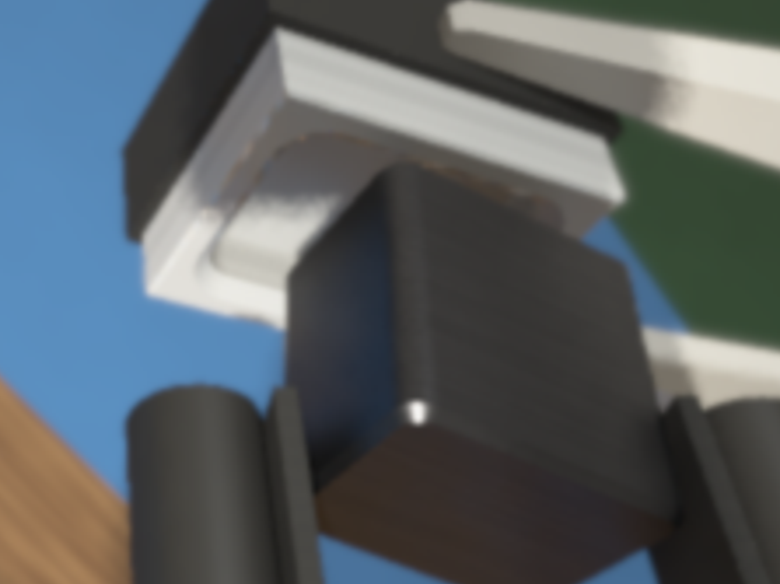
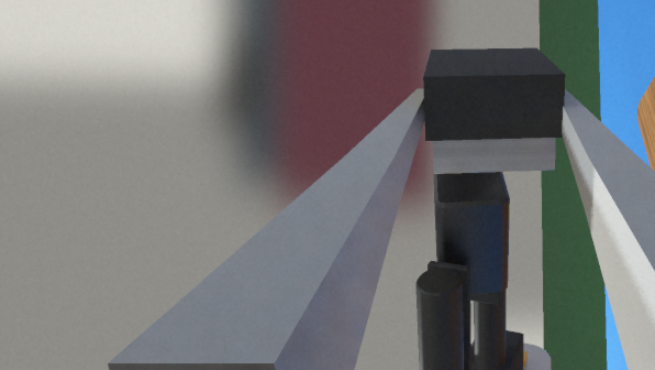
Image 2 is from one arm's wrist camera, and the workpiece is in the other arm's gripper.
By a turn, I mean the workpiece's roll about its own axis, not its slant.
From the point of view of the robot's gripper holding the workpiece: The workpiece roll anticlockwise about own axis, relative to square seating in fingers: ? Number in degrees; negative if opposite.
-22.1
